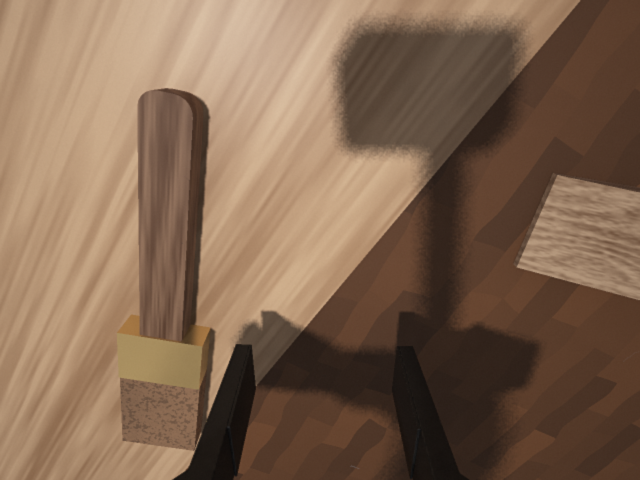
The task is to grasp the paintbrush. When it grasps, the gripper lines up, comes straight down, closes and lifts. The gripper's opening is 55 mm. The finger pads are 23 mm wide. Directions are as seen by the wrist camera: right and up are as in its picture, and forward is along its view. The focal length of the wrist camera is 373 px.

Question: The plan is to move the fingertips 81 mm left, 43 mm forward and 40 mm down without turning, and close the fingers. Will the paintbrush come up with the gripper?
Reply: Yes.

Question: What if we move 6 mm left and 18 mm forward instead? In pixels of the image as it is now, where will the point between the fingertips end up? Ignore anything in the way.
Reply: (309, 354)

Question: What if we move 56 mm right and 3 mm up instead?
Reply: (467, 361)
